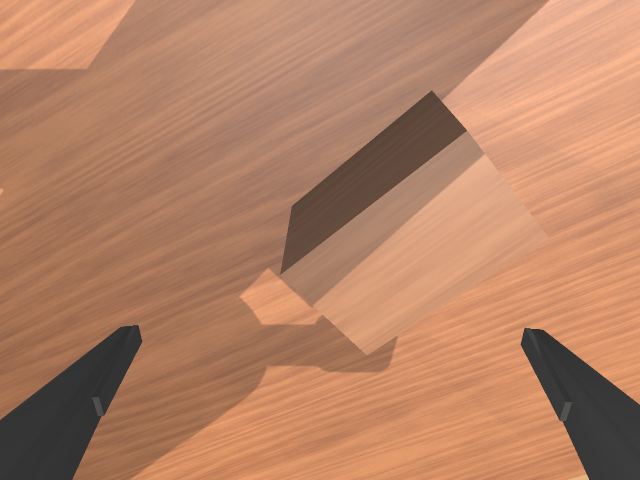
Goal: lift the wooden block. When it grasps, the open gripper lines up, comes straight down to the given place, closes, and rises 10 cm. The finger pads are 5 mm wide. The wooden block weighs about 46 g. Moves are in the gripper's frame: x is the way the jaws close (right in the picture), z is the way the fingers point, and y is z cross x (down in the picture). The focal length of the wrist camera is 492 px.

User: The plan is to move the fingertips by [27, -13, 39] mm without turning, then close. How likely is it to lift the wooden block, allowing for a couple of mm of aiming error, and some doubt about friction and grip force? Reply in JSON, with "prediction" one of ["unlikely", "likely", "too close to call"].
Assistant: {"prediction": "likely"}

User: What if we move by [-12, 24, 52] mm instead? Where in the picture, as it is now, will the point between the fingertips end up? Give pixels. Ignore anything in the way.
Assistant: [295, 293]

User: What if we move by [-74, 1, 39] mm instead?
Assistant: [91, 254]
